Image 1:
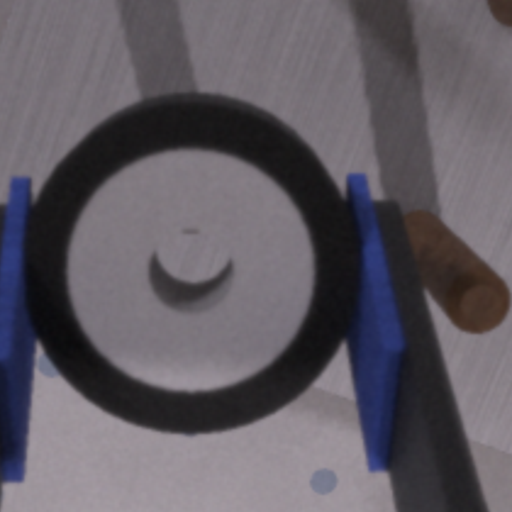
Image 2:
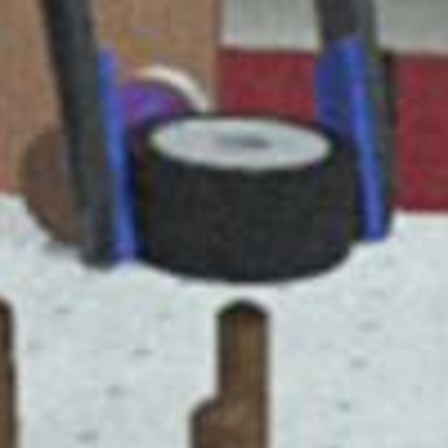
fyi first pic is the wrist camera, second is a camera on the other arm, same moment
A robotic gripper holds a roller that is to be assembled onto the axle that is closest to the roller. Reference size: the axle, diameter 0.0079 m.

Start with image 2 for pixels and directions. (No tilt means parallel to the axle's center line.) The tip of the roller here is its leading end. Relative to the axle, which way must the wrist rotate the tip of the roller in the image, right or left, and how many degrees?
Right, 3 degrees

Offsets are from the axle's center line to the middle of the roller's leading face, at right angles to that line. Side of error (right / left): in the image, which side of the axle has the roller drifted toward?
Left

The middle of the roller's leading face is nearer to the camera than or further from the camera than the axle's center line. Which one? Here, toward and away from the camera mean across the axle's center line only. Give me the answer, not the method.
further

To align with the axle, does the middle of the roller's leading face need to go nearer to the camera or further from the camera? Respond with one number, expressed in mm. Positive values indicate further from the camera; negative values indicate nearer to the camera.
-3.2
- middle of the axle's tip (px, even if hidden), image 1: [190, 201]
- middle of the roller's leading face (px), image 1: [193, 244]
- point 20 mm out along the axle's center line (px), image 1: [196, 238]
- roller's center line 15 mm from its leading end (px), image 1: [191, 272]
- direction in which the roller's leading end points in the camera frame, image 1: [-0.04, -0.19, 0.98]
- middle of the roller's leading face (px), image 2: [234, 248]
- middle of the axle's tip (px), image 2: [242, 304]
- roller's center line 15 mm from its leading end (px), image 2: [240, 143]
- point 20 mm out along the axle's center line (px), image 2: [242, 163]
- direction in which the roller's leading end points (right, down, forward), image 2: [-0.06, 0.94, 0.33]
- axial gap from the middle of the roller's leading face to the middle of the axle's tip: 7.1 mm
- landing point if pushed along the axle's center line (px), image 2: [234, 296]
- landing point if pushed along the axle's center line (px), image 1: [192, 231]
